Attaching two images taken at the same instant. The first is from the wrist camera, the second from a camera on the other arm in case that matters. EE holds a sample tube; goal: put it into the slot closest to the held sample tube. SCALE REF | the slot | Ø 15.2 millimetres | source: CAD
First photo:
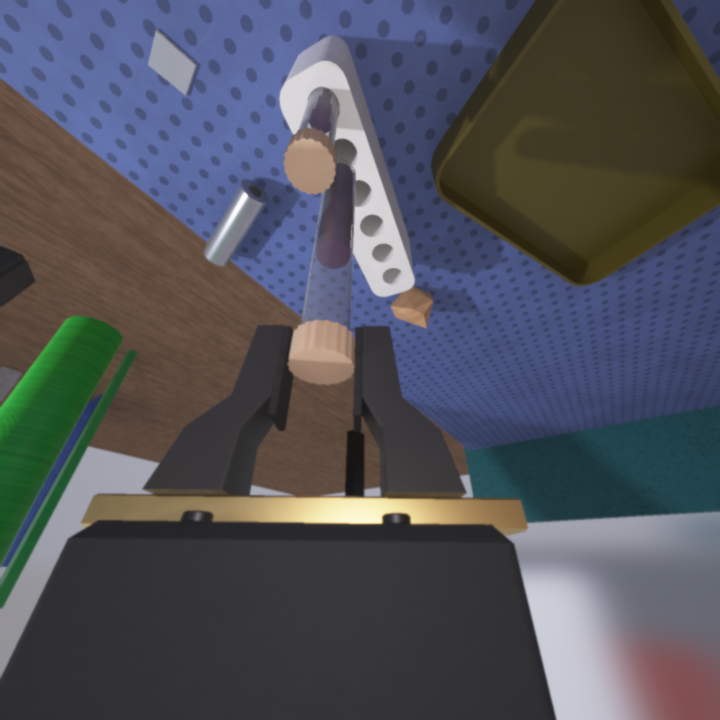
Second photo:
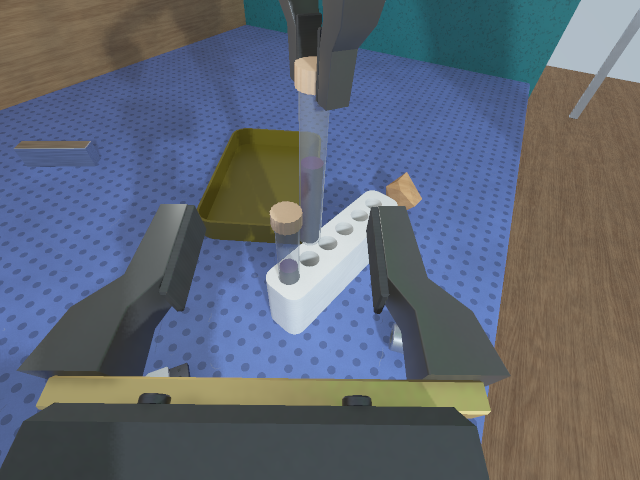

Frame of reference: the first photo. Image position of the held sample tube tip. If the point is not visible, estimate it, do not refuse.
[340, 175]
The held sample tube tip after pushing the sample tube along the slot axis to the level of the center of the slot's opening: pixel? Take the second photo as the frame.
[309, 258]
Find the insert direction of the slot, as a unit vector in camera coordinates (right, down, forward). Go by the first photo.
[0.01, -0.82, 0.57]
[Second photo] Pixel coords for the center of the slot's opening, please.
[309, 258]
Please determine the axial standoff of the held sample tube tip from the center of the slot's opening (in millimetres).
22.2
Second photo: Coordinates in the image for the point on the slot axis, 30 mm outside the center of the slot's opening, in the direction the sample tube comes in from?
[310, 230]
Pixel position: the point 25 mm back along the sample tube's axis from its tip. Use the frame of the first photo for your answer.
[338, 203]
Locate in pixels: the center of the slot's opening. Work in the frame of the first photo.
[343, 155]
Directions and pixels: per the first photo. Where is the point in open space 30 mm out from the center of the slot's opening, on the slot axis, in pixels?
[340, 183]
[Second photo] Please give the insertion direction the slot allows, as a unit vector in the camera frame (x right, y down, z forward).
[-0.04, 0.67, 0.74]
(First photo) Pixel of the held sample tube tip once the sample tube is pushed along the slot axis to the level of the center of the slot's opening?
[342, 154]
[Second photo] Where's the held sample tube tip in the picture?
[309, 238]
